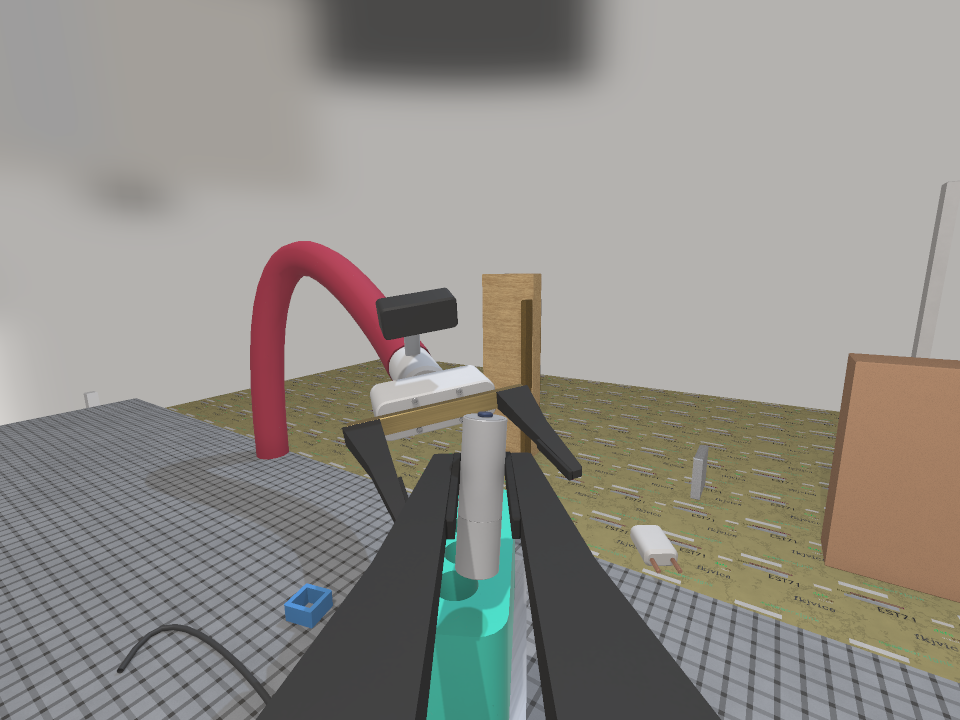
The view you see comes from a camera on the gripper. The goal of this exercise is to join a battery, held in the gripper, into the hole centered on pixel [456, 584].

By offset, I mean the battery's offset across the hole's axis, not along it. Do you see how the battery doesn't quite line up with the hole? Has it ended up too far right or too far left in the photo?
It's ended up too far right.
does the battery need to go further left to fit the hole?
yes
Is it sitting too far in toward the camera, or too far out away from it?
Too far in toward the camera
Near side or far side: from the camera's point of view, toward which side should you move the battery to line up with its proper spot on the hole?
Far side
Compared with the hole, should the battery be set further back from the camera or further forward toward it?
Further back
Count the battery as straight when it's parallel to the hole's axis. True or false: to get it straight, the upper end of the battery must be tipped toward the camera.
True
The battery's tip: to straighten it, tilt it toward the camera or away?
Away, by 9°.
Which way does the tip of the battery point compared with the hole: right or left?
Left
